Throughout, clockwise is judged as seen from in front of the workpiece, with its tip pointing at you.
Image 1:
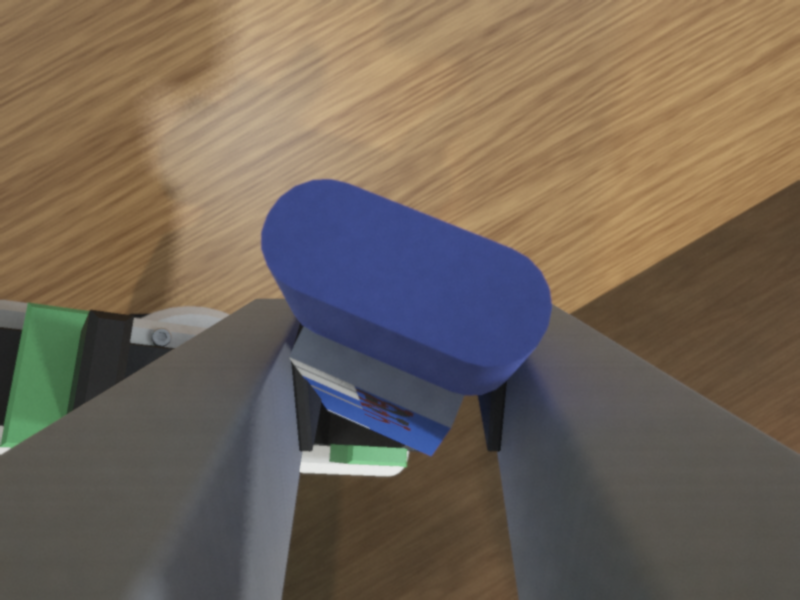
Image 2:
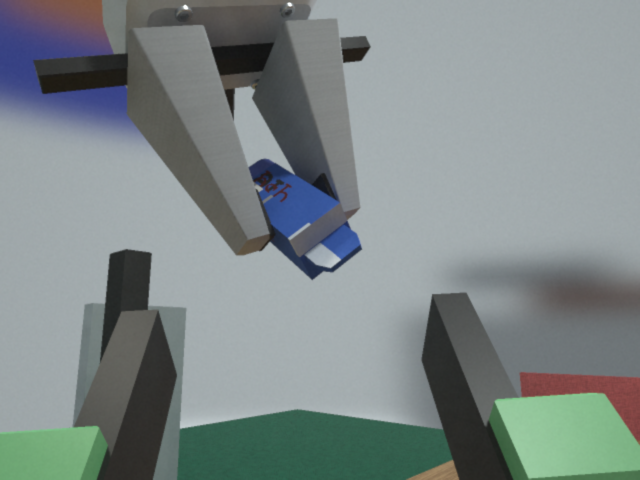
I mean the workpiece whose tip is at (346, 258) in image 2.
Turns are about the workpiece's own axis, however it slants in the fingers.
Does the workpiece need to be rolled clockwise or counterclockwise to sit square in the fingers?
Clockwise
